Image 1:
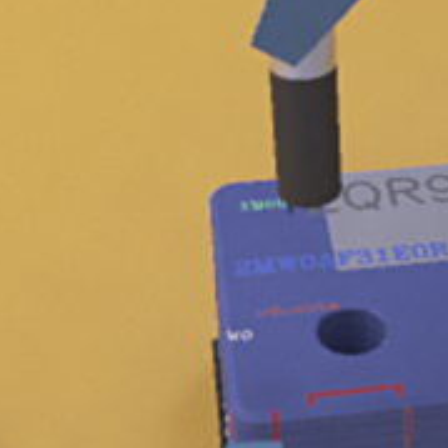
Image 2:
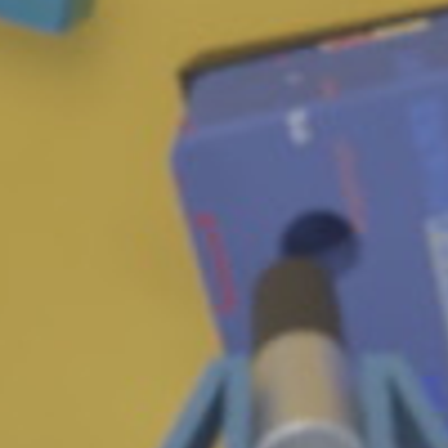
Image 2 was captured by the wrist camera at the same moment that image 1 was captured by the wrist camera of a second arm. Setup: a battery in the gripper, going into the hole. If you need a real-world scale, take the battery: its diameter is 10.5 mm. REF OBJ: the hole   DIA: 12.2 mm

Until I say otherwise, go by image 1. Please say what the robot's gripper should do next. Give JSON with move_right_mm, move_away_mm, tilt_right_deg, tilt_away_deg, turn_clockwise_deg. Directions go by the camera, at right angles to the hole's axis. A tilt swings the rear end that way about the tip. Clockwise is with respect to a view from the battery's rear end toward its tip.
{"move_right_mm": 6.6, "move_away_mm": 3.2, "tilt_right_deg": 2, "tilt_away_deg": -2, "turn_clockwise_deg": 0}
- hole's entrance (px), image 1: (351, 329)
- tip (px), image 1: (309, 191)
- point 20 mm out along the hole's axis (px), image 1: (351, 238)
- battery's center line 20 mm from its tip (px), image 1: (303, 83)
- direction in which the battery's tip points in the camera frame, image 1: [0.01, 0.86, 0.50]
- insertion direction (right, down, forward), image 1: [-0.02, 0.85, 0.53]
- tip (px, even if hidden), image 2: (294, 295)
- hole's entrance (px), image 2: (319, 249)
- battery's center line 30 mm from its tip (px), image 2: (304, 405)
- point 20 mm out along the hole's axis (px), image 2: (323, 302)
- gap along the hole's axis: 32 mm
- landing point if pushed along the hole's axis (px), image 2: (293, 210)
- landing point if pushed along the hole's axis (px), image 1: (313, 343)

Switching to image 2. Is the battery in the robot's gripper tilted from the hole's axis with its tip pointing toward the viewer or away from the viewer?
away

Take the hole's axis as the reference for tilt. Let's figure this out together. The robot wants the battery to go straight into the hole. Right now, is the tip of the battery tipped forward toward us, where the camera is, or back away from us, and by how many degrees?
Back away from us, 2 degrees.
